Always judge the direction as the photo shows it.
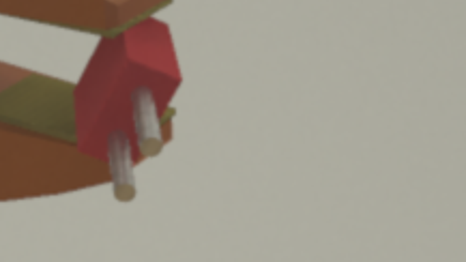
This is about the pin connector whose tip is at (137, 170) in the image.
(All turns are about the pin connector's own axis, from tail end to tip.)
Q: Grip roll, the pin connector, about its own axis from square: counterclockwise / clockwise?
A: Clockwise
